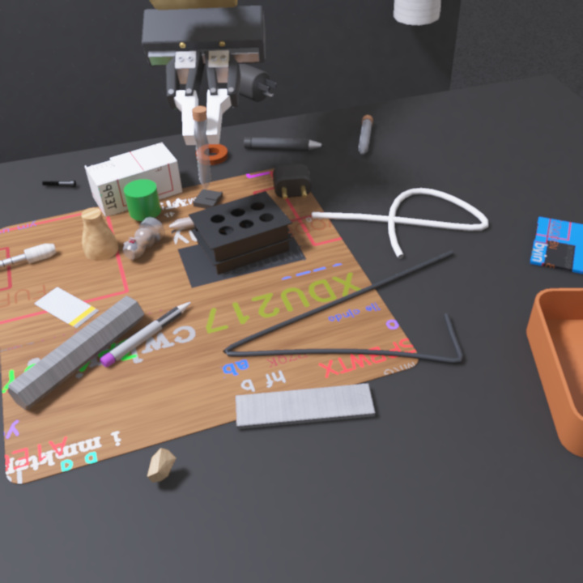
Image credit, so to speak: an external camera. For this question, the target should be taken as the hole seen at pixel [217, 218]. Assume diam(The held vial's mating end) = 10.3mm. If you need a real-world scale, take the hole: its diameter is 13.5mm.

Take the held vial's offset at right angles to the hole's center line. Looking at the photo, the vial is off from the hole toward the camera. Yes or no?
No

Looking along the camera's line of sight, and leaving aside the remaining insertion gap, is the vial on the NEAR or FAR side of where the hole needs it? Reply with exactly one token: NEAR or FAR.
FAR

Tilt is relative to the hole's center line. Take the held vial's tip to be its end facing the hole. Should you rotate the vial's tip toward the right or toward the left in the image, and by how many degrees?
Toward the right, 3°

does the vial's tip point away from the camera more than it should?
no

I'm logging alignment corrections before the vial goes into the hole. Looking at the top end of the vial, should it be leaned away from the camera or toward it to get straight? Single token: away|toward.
toward

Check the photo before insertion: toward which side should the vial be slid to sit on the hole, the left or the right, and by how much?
The right, 6.6 mm

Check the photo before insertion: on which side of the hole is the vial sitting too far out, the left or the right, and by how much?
The left, 6.6 mm
